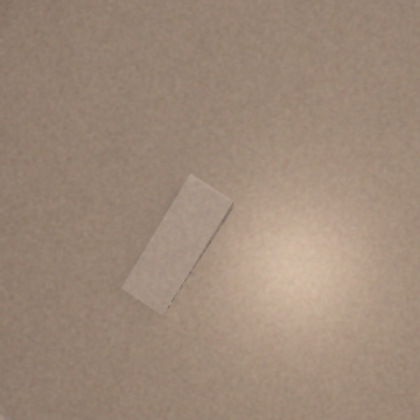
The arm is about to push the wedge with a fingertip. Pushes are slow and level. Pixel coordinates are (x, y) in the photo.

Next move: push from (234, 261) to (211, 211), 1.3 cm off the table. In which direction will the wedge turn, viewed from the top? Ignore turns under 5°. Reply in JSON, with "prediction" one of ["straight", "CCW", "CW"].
{"prediction": "CCW"}
